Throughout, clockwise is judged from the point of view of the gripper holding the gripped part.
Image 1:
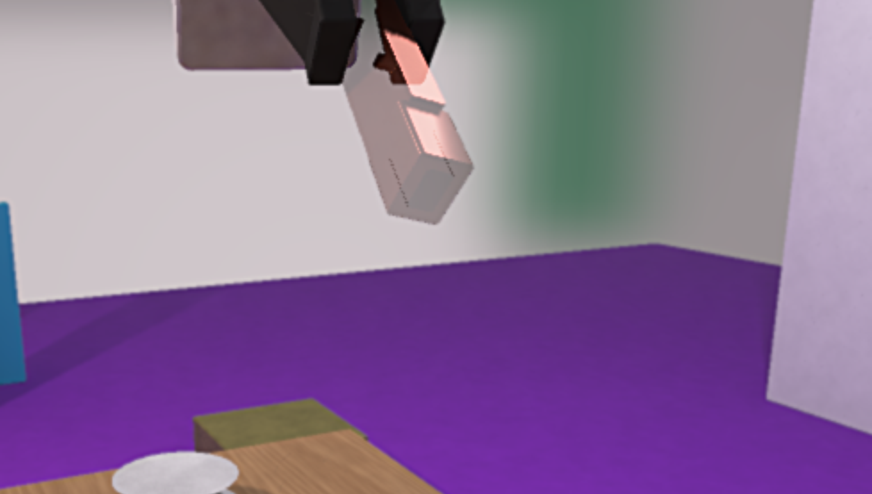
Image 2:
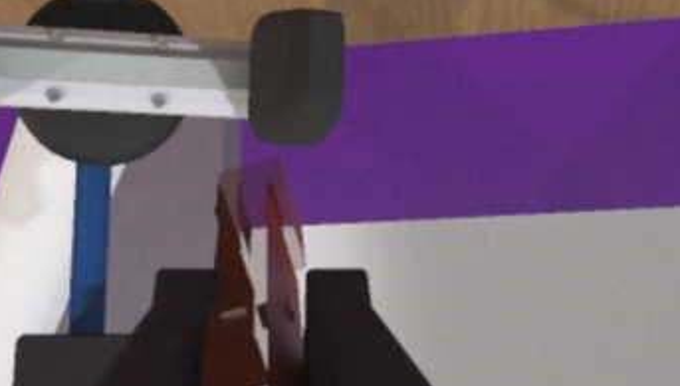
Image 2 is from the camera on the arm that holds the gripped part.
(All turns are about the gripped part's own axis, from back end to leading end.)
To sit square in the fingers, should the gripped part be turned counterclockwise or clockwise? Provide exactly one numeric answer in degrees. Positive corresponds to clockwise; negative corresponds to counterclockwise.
17

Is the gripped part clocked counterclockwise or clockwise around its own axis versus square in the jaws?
Counterclockwise
